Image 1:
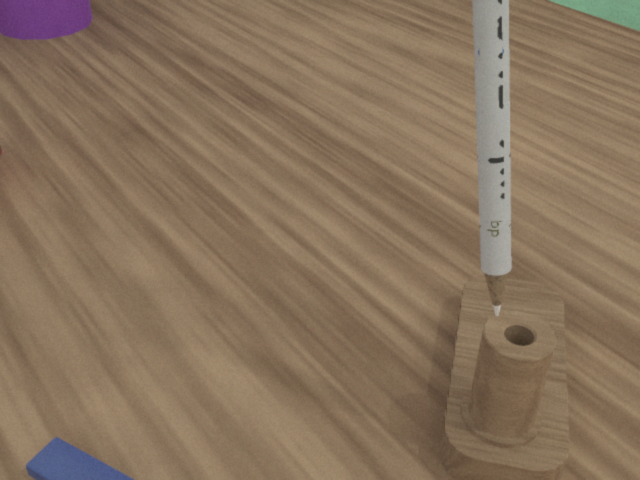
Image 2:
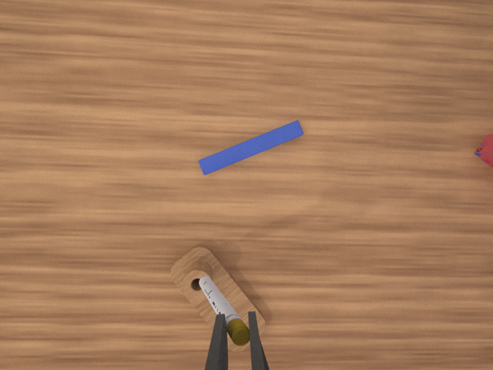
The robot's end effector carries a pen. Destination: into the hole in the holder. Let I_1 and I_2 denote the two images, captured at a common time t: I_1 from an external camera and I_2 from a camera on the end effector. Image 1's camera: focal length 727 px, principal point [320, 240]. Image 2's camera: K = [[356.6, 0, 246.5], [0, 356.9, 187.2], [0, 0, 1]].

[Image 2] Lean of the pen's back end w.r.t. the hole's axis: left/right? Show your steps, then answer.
Leading end at [201, 276]
50 mm back along its center line: [217, 299]
If it were straight, that would be at [196, 302]
The difference has a component of 19.8 px right
At about 2.03 px/mm, that's 19.8 / 2.03 = 9.8 mm
Its back end leans asin(9.8 / 50) = 11° that way, so its leading end points left
=> Right
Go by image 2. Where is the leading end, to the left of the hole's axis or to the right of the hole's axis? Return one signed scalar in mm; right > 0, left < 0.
1.5
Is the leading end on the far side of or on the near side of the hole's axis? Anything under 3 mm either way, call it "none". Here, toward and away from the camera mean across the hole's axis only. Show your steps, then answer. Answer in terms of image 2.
Image 2: leading end at [201, 276], hole at [197, 284]
Image 1: leading end at [497, 315], hole at [519, 333]
Let g be the gap along the axis, d the offset away from image 2's camera, and s the offset to the right in image 2
s ≈ 1.5 mm
In image 2 it looks -5.3 mm out along the axis: 0.27 g + 0.96 d - 0.01 s = -5.3
In image 1 it looks 3.2 mm out along the axis: 0.75 g + 0.49 d + 0.45 s = 3.2
Solving: g = 8.5 mm, d = -7.9 mm
=> Near side
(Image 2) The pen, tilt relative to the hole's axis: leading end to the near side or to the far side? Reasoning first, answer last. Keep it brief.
Leading end at [201, 276]
50 mm back along its center line: [217, 299]
If it were straight, that would be at [196, 302]
The difference has a component of 6.0 px to the near side
At about 2.04 px/mm, that's 6.0 / 2.04 = 2.9 mm
Its back end leans asin(2.9 / 50) = 3° that way, so its leading end points to the far side
=> Far side
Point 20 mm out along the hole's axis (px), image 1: [533, 275]
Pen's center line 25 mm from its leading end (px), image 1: [495, 229]
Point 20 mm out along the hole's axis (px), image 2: [195, 294]
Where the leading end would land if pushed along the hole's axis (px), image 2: [202, 273]
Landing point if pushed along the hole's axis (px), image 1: [492, 339]
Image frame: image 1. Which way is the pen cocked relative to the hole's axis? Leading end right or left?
Right
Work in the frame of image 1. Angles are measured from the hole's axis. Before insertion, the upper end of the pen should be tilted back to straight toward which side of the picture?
Right
